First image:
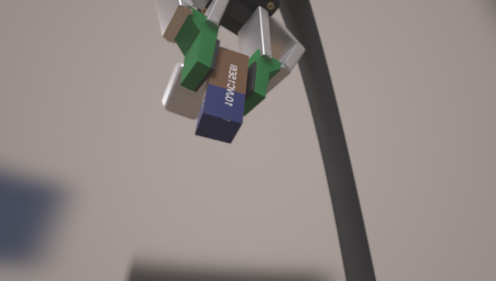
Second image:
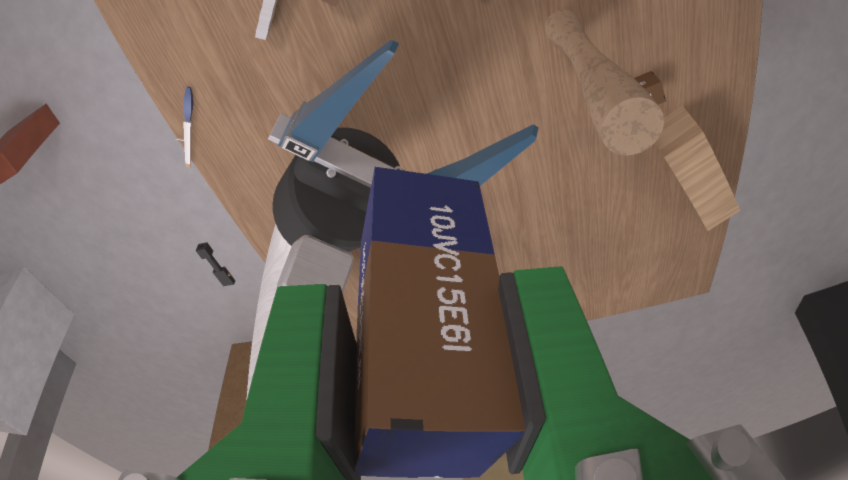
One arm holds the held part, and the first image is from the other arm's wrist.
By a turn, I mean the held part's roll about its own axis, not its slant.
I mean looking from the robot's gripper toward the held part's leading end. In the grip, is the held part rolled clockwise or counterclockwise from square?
clockwise
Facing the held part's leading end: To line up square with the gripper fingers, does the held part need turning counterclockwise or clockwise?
clockwise
